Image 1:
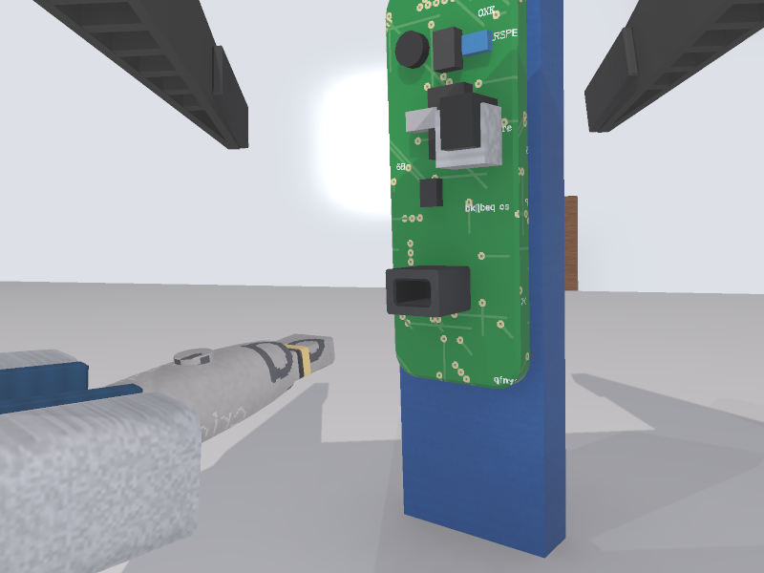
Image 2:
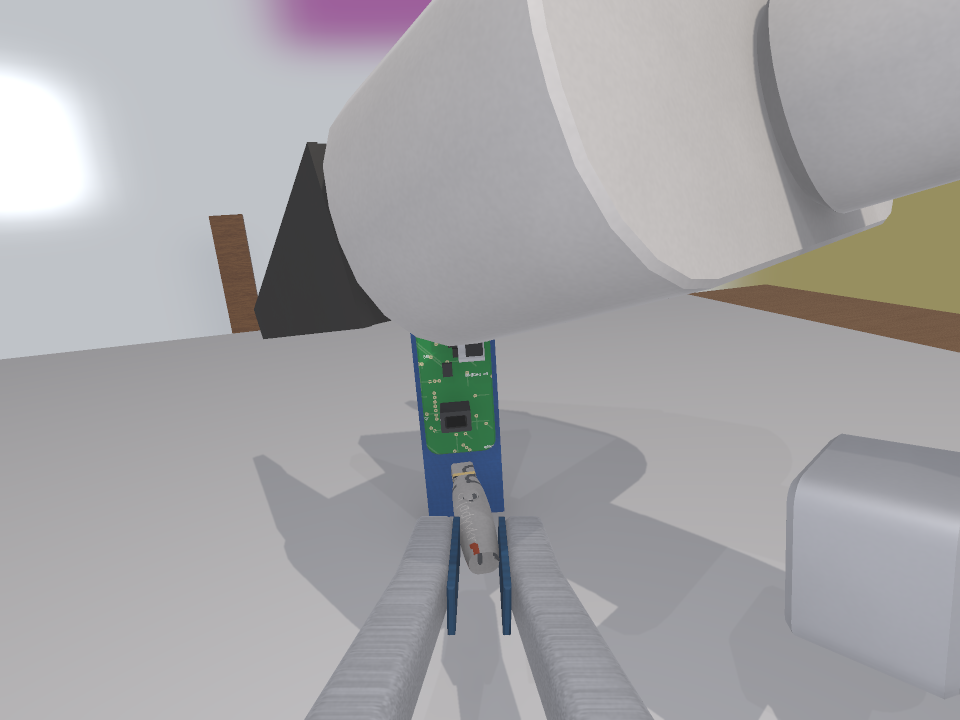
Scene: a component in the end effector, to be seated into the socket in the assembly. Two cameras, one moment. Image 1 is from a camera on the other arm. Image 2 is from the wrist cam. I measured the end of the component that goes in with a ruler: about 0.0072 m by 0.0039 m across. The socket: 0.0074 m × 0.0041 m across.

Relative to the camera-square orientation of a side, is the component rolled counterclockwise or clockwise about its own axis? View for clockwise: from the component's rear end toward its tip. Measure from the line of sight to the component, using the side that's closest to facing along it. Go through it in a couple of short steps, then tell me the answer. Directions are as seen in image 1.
Across its tip, its midline runs from (315, 335) to (318, 358)
Square to the camera, that would run from (312, 336) to (321, 357)
So it's rolled about 22° clockwise
Answer: clockwise

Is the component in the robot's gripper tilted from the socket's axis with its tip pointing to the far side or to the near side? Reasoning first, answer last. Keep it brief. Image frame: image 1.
If it were straight, the component would be seen about 46° from end-on
It's seen about 43° from end-on
Its rear end leans 46 - 43 = 3° to the near side, so its tip points to the far side
Answer: far side

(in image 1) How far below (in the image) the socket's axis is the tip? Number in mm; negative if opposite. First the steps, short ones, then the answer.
Tip at (317, 346), socket at (411, 292)
Gap along the axis ≈ 24.6 mm
Pushed straight in, it lands at (416, 323)
Its miss has a component of 31.4 px toward the bottom of the picture
Scale that way ≈ 5.75 px/mm
Offset = 31.4 / 5.75 = 5.5 mm
Answer: +5.5

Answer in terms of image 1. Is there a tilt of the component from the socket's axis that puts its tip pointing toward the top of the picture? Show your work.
Tip at (317, 346)
20 mm back along its center line: (211, 391)
If it were straight, that would be at (200, 373)
The difference has a component of 18.9 px toward the bottom of the picture
At about 8.39 px/mm, that's 18.9 / 8.39 = 2.3 mm
Its rear end leans asin(2.3 / 20) = 7° that way, so its tip points toward the top of the picture
Answer: yes
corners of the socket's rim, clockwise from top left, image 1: (394, 280), (429, 281), (429, 305), (395, 303)
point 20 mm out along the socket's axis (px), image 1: (333, 305)
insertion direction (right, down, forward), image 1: [0.62, -0.09, 0.78]
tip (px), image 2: (461, 467)
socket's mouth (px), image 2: (455, 421)
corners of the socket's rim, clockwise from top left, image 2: (445, 417), (465, 415), (466, 426), (446, 427)
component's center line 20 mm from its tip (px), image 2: (470, 505)
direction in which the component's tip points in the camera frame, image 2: [-0.16, -0.36, 0.92]
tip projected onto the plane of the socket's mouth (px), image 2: (459, 435)
